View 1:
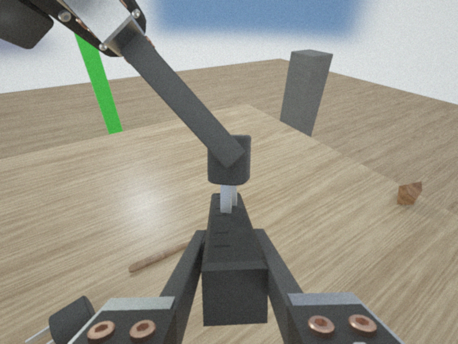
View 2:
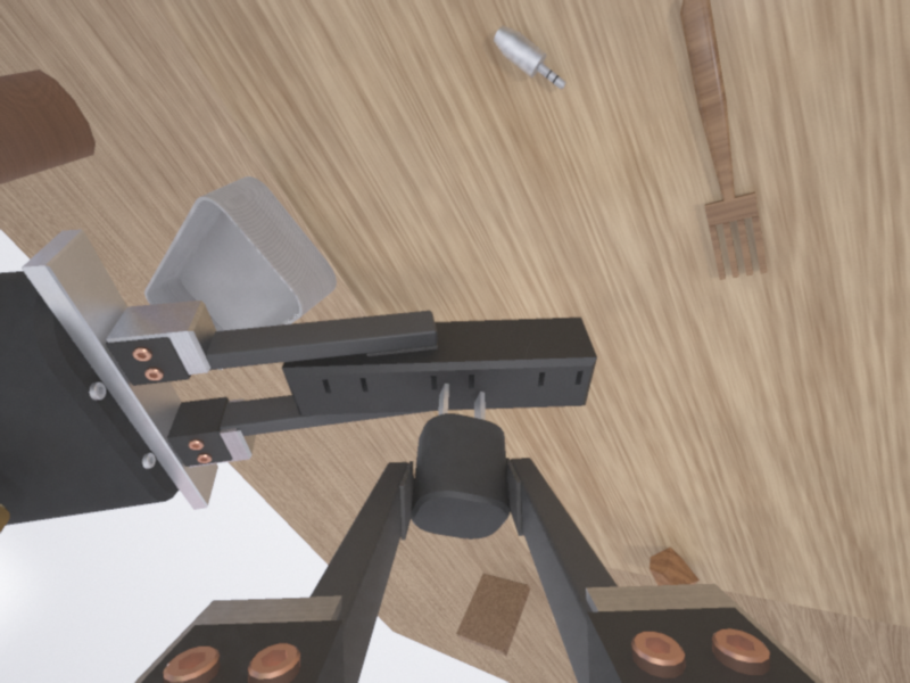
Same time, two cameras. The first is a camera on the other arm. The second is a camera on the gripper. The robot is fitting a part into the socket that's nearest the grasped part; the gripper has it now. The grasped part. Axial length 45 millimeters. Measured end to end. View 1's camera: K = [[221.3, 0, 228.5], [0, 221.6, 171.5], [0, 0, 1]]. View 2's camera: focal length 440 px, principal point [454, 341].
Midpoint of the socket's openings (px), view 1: [221, 211]
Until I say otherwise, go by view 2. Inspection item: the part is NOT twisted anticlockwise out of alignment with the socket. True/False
True
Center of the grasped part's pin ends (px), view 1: [228, 209]
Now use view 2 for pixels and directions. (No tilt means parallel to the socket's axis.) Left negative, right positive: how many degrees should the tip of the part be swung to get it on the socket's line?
-3°
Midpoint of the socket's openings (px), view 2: [452, 382]
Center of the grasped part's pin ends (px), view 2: [461, 393]
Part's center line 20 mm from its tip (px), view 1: [229, 177]
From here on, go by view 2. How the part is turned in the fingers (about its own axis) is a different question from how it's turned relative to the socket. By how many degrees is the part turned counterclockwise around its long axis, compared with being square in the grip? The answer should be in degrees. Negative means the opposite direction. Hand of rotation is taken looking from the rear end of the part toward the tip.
-19
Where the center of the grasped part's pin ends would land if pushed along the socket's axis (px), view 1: [228, 209]
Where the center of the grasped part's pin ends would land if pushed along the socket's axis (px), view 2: [461, 391]
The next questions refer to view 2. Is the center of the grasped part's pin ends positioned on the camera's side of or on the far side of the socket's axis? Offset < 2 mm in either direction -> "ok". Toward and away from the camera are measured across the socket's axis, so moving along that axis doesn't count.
Far side
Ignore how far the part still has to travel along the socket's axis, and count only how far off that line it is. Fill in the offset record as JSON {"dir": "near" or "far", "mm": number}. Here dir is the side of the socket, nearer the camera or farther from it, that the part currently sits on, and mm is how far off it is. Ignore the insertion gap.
{"dir": "far", "mm": 4.9}
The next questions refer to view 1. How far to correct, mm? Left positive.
4.9 mm
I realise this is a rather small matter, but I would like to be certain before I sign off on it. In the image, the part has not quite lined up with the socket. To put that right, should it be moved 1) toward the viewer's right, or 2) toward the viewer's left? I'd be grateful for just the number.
2
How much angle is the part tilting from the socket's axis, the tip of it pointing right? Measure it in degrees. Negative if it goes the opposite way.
-2
